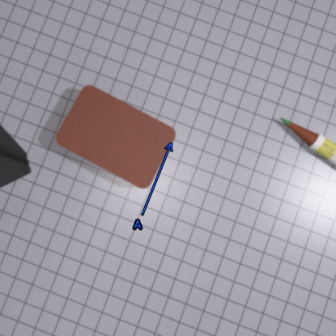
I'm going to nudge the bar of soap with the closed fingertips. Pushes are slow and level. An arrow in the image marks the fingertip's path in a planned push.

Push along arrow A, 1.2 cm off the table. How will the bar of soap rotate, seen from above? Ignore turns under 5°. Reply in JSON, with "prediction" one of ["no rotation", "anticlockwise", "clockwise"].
{"prediction": "anticlockwise"}
